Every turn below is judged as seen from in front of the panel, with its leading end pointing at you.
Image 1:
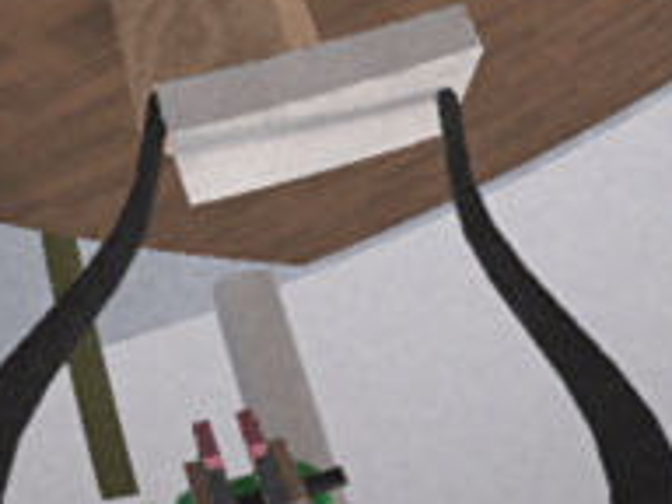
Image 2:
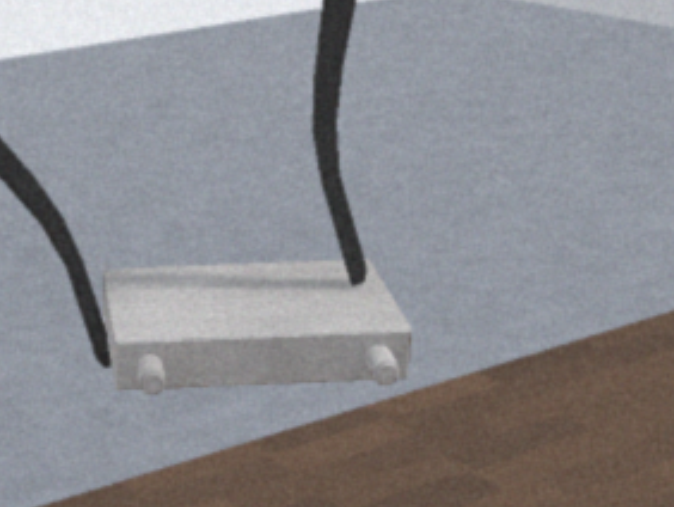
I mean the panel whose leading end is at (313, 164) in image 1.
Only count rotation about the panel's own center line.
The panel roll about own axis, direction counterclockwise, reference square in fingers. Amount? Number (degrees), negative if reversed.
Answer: -17
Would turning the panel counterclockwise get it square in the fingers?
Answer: yes
